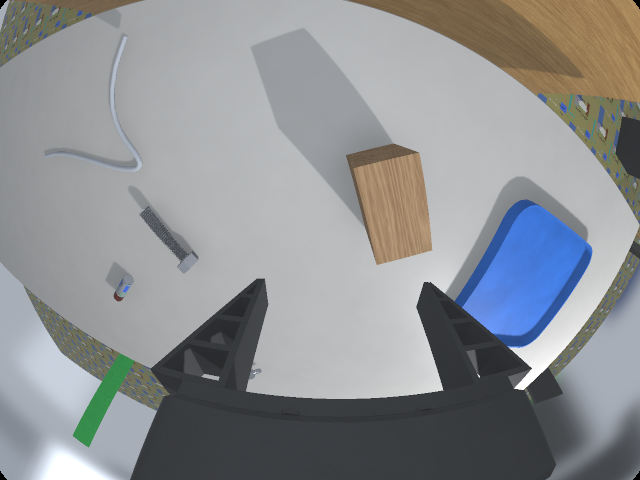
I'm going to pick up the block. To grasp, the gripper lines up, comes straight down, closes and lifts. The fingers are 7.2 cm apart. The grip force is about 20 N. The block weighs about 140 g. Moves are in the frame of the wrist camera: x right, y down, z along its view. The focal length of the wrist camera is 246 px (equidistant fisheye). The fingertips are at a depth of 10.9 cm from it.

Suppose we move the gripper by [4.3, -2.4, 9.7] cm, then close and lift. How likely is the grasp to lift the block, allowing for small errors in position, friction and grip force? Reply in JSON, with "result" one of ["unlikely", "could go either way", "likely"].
{"result": "could go either way"}

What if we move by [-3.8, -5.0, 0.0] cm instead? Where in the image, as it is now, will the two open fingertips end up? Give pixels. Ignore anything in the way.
[194, 187] and [341, 187]

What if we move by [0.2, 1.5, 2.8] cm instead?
[280, 307] and [402, 309]

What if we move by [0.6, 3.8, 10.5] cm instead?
[299, 309] and [379, 310]

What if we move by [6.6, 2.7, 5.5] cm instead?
[379, 312] and [466, 307]
